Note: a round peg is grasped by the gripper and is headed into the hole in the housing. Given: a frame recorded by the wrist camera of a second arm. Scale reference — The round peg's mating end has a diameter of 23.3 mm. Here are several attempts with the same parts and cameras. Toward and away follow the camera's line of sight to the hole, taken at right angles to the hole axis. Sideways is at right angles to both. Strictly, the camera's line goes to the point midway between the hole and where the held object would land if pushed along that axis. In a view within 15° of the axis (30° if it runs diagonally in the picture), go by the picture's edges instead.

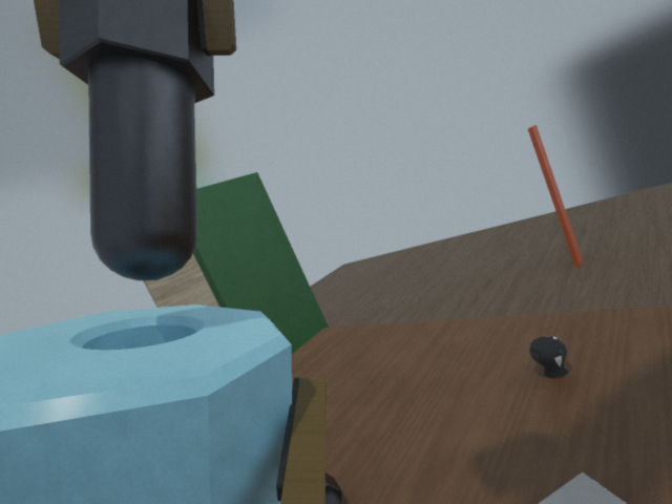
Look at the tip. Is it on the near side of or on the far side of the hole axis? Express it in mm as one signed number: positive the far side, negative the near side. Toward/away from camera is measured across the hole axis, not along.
3.9
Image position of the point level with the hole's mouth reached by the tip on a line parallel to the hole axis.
(149, 325)
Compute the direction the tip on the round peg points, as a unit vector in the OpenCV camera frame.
[0.04, 1.00, -0.03]

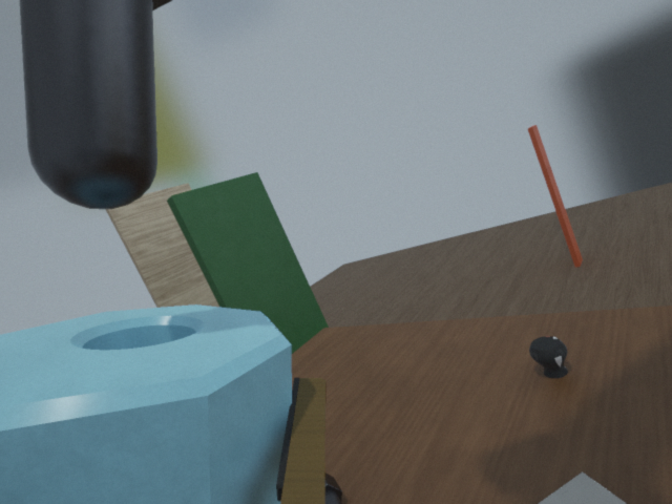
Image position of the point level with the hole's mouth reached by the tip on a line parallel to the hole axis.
(105, 334)
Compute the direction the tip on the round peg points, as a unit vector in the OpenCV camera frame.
[0.00, 1.00, 0.06]

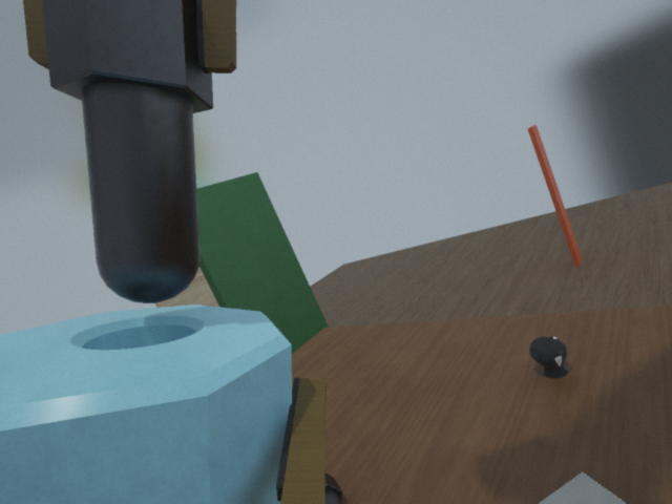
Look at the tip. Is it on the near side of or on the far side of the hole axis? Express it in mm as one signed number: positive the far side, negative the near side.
7.0
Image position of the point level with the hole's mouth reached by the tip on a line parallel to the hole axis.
(154, 321)
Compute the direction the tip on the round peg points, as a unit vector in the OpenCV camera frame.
[0.00, 0.99, 0.12]

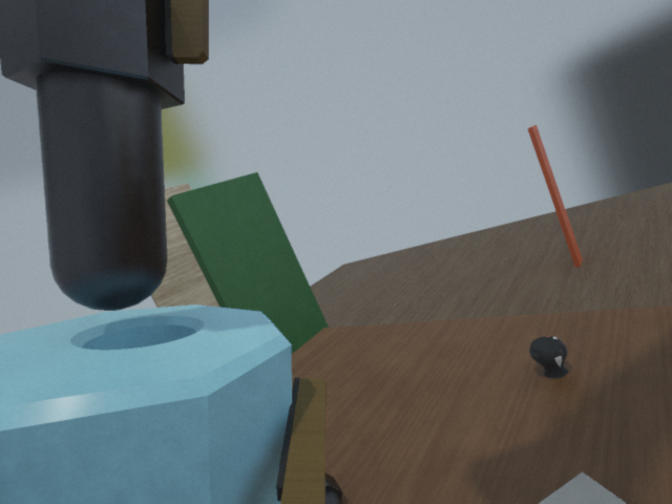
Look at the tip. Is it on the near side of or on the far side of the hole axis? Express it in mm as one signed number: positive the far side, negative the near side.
4.7
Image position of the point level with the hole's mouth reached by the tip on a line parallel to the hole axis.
(116, 328)
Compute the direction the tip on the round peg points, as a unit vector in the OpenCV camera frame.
[-0.01, 0.99, 0.11]

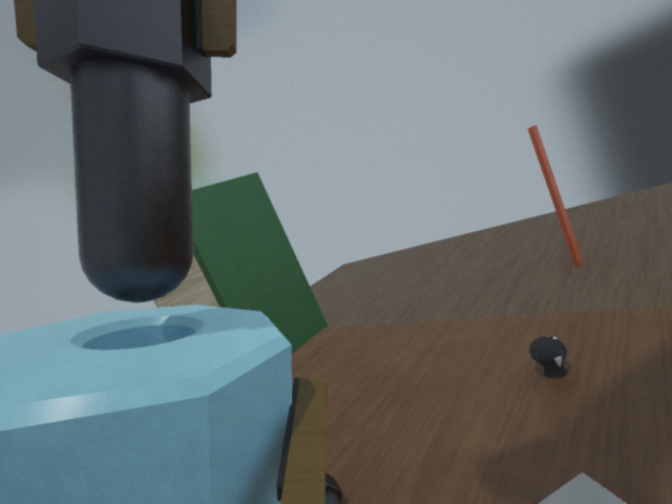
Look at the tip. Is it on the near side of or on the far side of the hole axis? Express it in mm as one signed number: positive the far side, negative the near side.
0.0
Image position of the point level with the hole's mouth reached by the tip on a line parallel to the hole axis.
(142, 330)
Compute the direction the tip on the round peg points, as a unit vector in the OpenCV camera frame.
[0.00, 1.00, 0.06]
